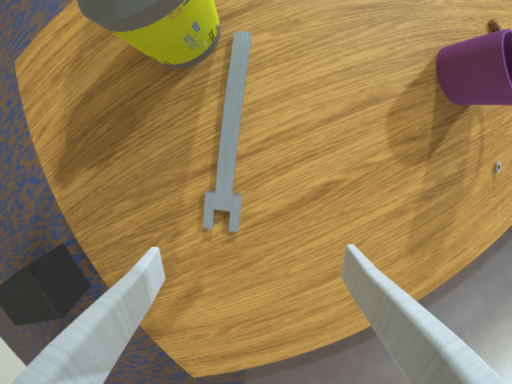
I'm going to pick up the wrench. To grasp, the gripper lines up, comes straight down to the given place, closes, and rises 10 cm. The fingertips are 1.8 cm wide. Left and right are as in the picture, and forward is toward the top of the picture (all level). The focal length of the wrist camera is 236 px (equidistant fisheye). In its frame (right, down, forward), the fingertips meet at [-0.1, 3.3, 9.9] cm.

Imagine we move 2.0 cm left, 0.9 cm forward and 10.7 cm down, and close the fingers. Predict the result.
It's held firmly, and lifts cleanly.
